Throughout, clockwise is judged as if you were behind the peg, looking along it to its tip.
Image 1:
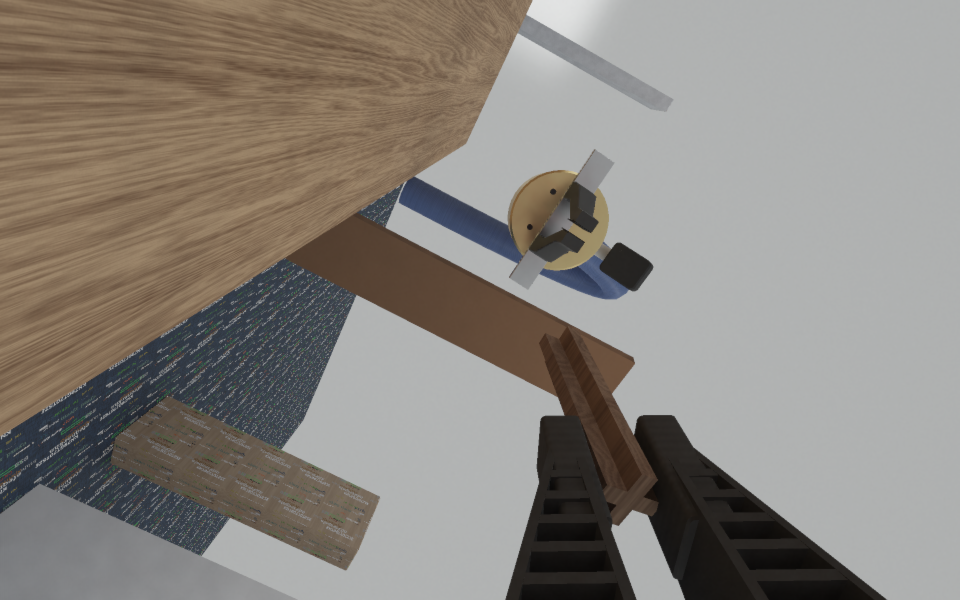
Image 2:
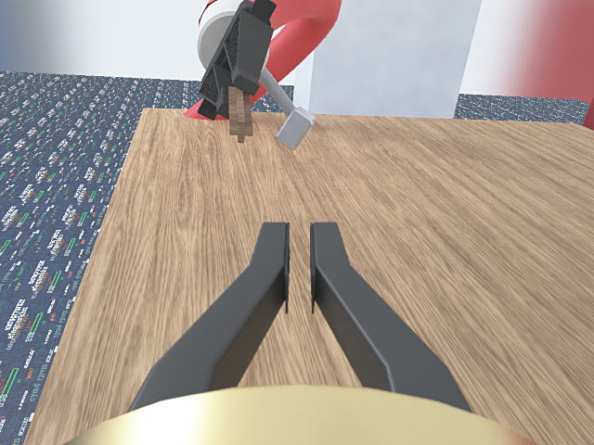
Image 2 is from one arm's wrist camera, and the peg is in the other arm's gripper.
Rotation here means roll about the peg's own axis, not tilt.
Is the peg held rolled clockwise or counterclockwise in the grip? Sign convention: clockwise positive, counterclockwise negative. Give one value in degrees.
26
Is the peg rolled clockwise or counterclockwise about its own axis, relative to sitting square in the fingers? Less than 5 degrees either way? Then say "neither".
Clockwise
